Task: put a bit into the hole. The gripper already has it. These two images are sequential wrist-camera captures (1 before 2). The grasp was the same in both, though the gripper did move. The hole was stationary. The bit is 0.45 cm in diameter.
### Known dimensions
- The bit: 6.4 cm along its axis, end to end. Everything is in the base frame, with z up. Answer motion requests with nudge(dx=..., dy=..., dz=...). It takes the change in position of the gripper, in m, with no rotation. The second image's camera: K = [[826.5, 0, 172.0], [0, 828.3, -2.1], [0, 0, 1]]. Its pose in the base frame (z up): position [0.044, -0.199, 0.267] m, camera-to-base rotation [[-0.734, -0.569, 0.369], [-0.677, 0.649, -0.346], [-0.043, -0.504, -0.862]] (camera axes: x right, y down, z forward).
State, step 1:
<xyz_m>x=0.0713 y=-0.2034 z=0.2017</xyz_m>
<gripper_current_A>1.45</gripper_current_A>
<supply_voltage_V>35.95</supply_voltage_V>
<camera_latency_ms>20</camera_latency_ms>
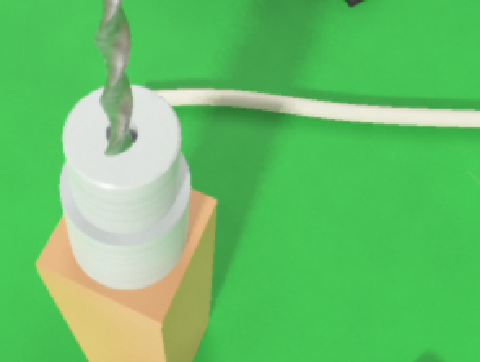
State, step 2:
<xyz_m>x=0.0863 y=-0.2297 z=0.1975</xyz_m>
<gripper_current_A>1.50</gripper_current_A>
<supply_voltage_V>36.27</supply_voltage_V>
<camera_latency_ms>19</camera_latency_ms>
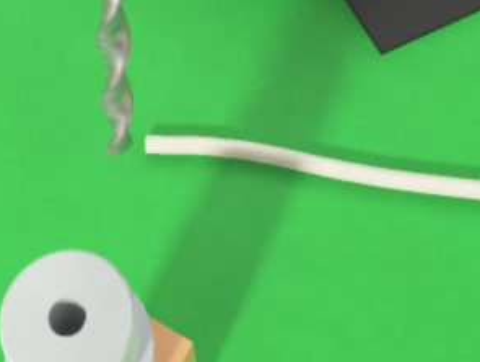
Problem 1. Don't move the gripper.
nudge(dx=0.0000, dy=0.0000, dz=0.0000)
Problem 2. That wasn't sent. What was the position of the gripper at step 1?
x=0.0713 y=-0.2034 z=0.2017
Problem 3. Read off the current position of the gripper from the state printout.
x=0.0863 y=-0.2297 z=0.1975
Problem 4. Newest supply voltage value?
36.27 V
